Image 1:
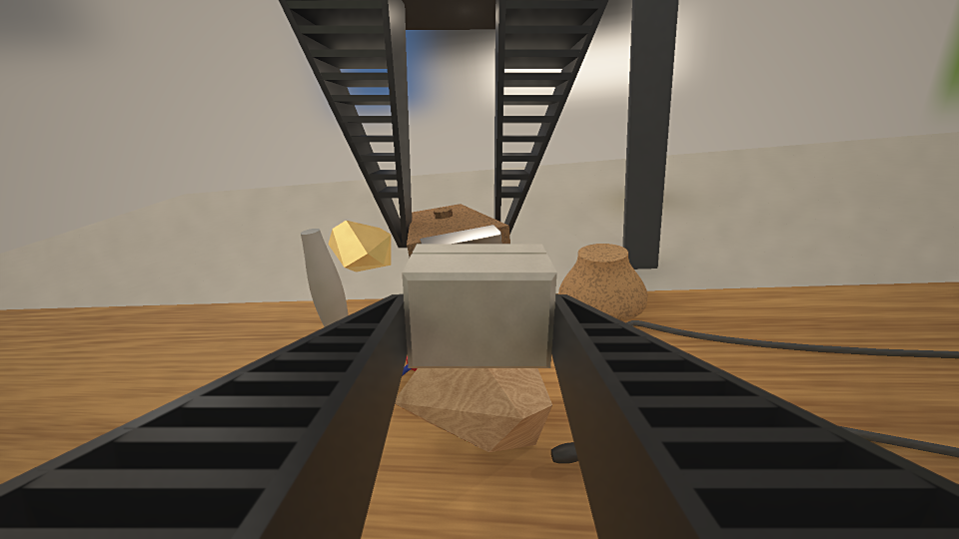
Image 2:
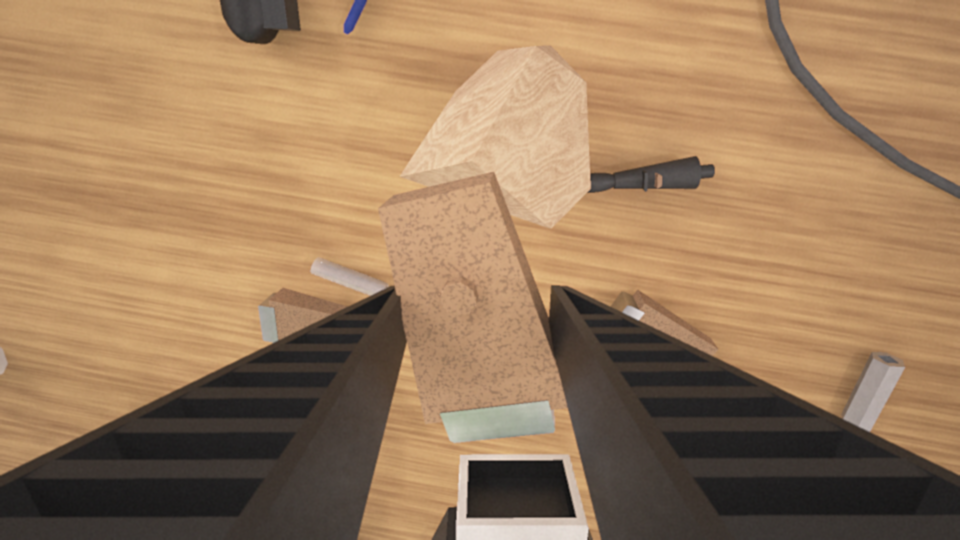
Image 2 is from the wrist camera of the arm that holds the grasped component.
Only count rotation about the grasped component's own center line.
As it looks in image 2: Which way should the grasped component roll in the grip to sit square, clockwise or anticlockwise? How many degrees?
Anticlockwise, 7 degrees

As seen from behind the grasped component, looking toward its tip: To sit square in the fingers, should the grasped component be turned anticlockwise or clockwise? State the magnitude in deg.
Anticlockwise, 7 degrees
